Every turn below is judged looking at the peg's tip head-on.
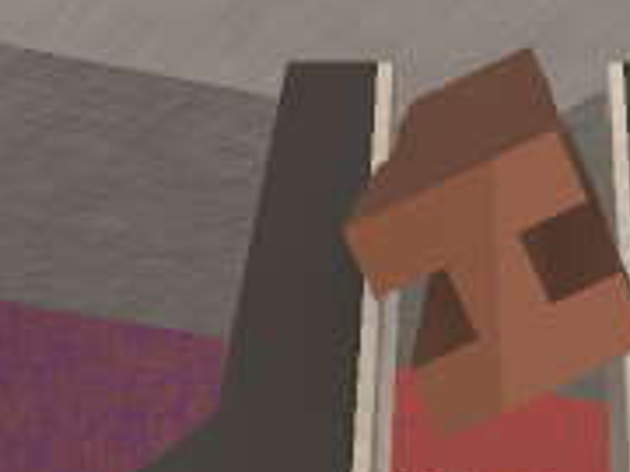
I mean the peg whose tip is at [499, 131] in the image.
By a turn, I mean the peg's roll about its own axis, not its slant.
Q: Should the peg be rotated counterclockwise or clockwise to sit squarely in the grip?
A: Counterclockwise
